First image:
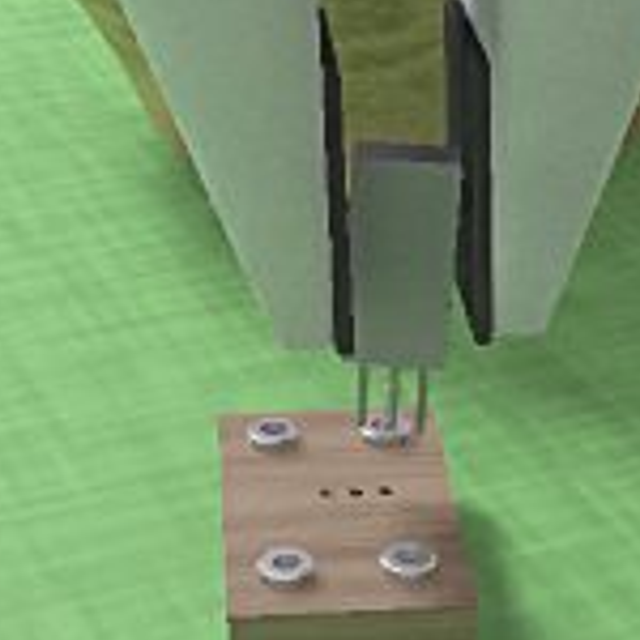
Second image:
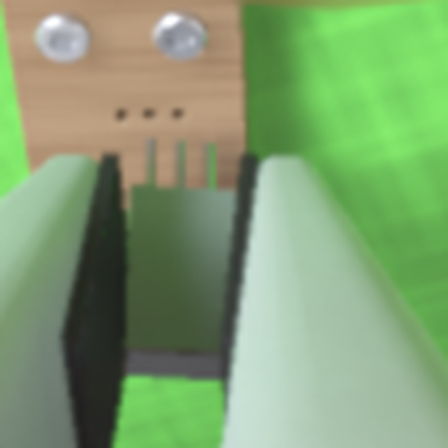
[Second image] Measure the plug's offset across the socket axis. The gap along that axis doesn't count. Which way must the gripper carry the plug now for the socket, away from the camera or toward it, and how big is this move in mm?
Away from the camera, 1.5 mm.
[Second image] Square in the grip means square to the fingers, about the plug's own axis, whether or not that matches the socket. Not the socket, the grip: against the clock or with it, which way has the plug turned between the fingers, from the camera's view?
with
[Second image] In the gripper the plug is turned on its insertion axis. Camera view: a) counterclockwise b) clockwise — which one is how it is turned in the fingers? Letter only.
b
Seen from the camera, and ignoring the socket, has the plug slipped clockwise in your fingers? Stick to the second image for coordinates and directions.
Yes
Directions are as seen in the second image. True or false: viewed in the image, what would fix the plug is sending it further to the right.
False
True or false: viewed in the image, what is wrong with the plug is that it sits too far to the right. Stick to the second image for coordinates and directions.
True
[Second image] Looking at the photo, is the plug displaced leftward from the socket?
No
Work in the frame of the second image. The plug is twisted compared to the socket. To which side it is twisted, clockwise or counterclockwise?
Clockwise
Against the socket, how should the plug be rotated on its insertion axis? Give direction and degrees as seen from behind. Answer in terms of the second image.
Anticlockwise 10°
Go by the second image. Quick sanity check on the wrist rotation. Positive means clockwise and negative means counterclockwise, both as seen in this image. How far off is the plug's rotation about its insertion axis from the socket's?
10°
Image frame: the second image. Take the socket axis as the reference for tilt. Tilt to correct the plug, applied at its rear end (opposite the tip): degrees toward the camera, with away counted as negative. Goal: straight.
3°
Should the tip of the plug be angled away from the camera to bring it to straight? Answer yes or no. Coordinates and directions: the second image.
yes
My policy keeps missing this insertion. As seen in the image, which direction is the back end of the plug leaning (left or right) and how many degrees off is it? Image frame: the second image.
Right, 3 degrees
